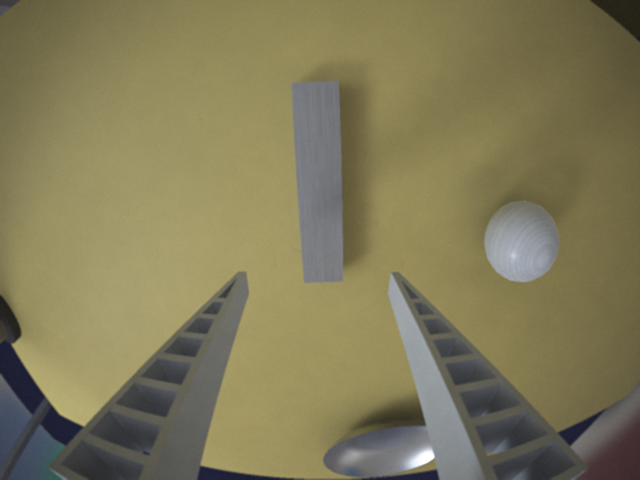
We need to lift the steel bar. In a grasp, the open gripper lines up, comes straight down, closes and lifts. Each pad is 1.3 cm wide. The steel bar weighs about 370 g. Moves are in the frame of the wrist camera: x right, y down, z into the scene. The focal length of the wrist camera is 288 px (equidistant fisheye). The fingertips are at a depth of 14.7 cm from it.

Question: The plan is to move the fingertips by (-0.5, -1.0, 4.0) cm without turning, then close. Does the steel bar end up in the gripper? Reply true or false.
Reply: true
